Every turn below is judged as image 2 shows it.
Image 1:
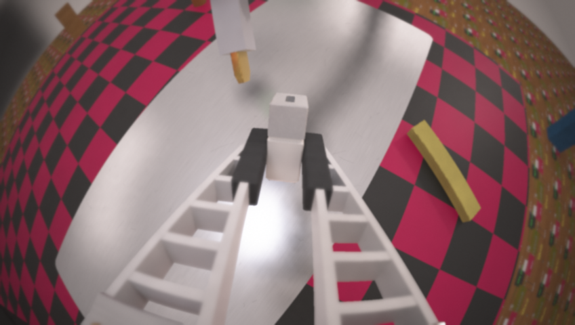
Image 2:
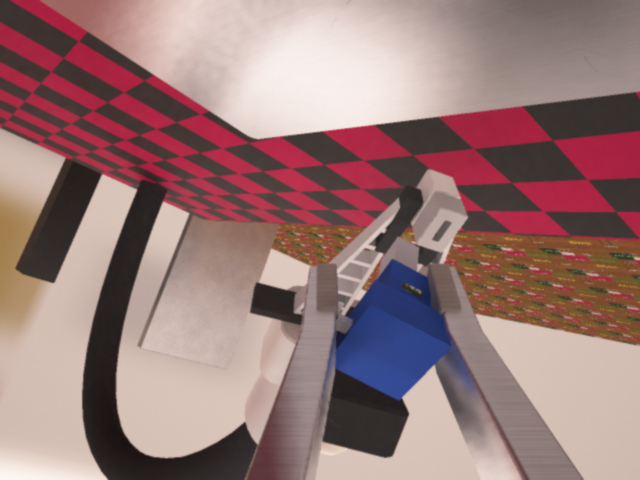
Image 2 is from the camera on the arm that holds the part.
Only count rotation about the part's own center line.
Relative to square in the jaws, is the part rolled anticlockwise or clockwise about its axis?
Clockwise
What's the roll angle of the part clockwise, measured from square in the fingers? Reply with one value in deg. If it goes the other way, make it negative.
25
